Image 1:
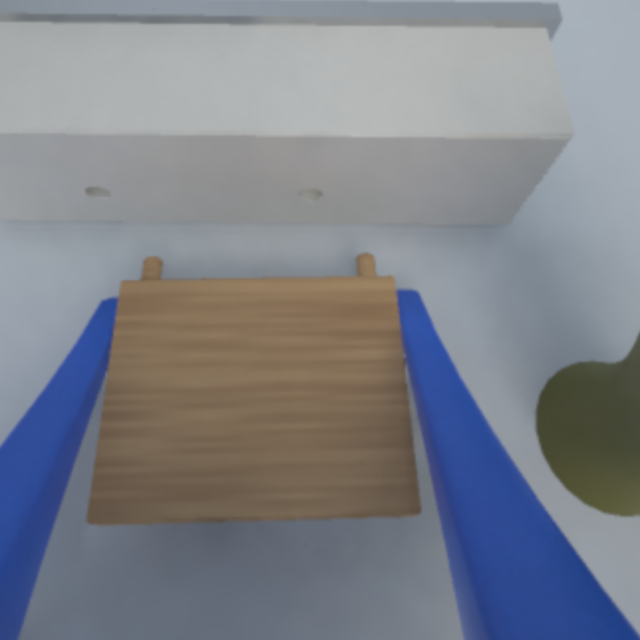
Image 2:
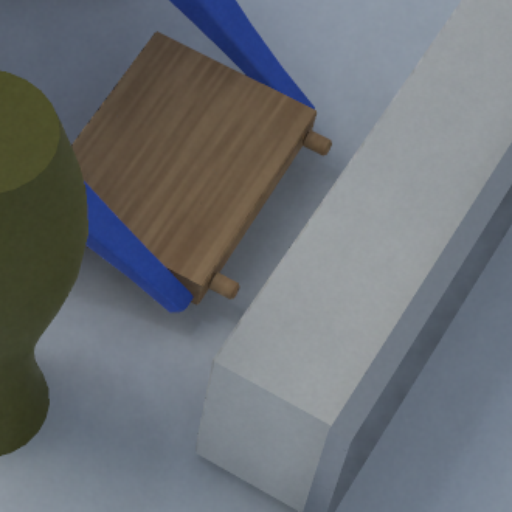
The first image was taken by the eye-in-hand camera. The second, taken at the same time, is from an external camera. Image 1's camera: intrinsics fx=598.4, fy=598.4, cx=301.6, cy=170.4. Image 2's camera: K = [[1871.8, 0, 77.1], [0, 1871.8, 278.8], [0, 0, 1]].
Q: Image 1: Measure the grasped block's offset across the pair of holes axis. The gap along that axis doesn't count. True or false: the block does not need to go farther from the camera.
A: True
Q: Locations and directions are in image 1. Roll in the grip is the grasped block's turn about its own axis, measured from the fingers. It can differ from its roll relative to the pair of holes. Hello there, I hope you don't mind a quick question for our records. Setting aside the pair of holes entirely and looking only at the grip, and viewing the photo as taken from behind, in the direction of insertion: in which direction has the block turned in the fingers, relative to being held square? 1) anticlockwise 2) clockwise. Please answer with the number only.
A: 2
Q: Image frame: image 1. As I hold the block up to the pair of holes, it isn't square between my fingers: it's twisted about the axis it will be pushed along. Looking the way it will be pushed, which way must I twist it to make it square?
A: Counterclockwise
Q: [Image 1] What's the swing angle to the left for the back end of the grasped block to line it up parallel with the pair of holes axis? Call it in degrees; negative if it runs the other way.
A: 1.5
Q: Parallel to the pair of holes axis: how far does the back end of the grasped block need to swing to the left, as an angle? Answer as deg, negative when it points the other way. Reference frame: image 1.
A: 1.5
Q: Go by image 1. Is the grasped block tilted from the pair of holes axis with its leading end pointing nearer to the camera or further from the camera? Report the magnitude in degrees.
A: further, 2.2 degrees
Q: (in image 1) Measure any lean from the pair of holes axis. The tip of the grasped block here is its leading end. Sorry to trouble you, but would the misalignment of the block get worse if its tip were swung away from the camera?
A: Yes
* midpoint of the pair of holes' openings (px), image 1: (204, 194)
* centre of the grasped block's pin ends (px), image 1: (259, 257)
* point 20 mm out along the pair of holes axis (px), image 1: (195, 281)
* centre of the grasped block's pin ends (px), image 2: (284, 218)
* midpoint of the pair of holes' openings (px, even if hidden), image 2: (358, 185)
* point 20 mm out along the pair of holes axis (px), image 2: (281, 145)
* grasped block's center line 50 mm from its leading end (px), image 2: (95, 121)
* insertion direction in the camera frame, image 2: [0.85, 0.46, -0.26]
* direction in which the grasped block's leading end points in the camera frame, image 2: [0.86, 0.46, -0.22]
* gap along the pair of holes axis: 11 mm
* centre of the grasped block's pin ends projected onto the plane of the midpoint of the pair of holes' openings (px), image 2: (328, 242)
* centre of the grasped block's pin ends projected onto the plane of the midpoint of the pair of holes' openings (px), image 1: (262, 210)
